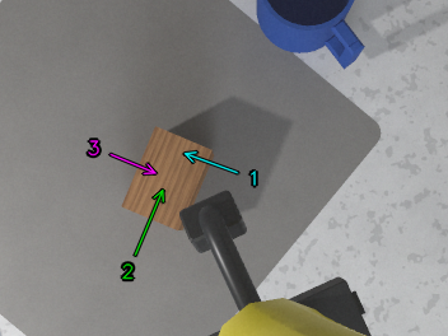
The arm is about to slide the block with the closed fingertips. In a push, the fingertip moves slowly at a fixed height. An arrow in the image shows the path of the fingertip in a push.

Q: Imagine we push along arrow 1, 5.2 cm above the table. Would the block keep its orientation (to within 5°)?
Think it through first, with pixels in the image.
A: The push goes from (237, 172) to (185, 153).
In the image, it goes mostly left.
The center of mass is at (169, 180).
The push's line passes above the center of mass.
Pushing left, above the center of mass, turns it counterclockwise.
Answer: No.
